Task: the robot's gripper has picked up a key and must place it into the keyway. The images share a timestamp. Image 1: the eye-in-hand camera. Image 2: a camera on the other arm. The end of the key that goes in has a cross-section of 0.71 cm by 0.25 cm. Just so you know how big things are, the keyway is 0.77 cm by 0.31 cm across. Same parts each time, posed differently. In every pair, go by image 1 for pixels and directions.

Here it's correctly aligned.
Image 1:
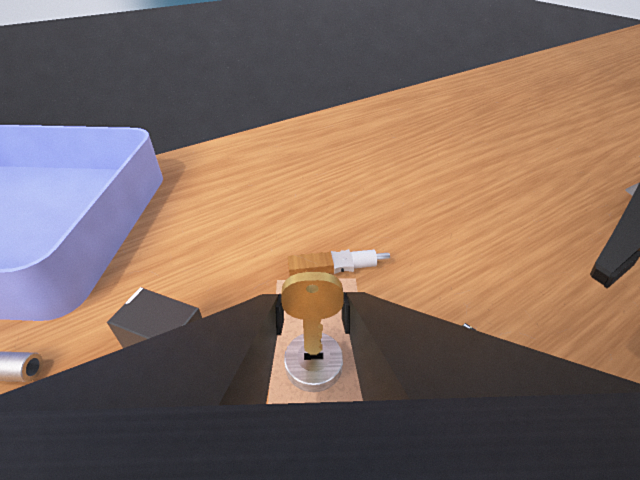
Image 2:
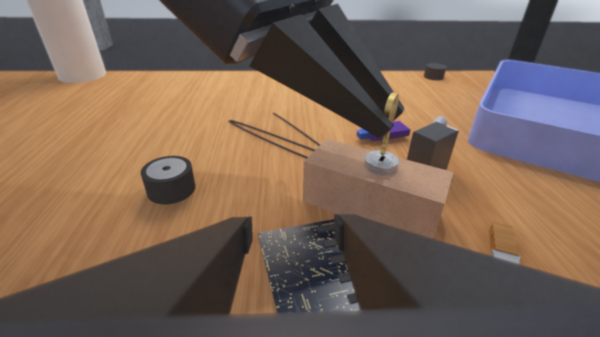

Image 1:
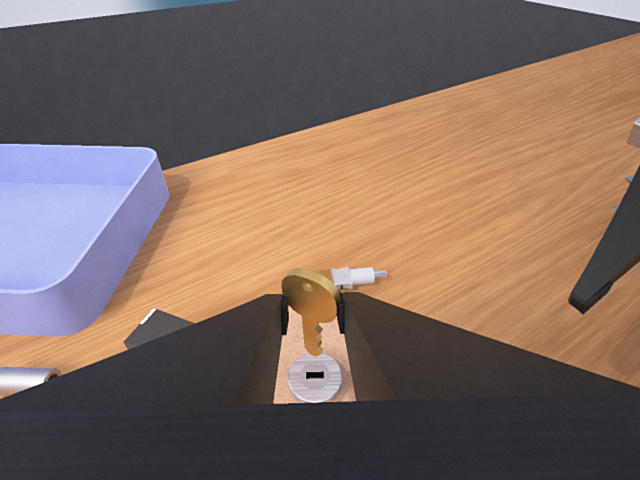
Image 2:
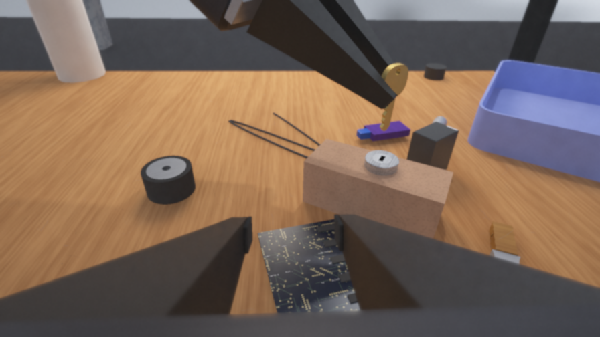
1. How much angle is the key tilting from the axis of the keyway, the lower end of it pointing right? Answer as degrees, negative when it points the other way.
2
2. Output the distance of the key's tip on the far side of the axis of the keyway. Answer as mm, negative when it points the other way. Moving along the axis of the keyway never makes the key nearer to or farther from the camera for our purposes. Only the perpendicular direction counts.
-2.3
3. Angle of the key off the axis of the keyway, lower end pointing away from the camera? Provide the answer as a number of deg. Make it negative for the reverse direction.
-2
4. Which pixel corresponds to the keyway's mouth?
(314, 375)
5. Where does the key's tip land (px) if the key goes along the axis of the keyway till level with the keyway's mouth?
(315, 380)
